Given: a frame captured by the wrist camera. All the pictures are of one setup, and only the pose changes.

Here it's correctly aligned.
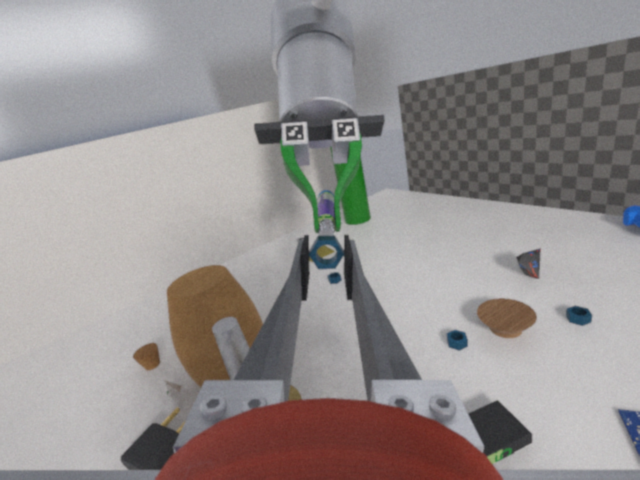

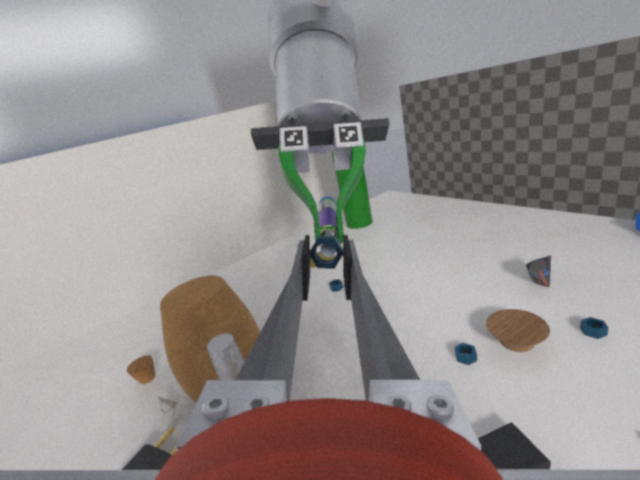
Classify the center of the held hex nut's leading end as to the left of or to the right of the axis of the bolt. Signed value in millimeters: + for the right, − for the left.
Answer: -0.7
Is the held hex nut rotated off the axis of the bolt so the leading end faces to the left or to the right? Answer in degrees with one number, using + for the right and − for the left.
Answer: 4
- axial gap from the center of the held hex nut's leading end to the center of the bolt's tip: 7.5 mm

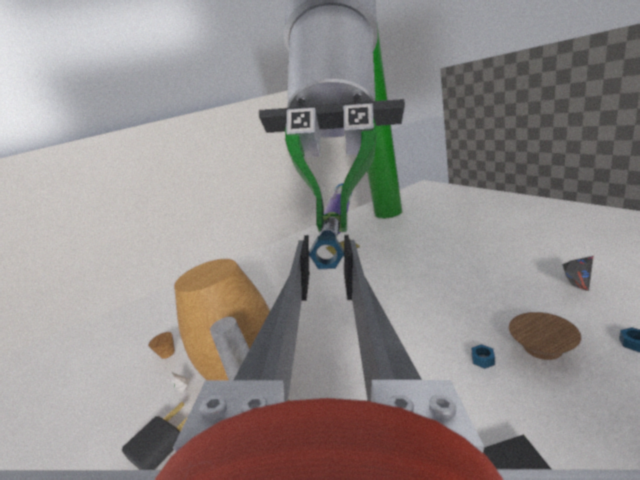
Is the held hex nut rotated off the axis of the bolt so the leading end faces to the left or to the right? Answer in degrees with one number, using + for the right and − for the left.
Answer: -6
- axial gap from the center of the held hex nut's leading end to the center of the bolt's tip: 2.1 mm
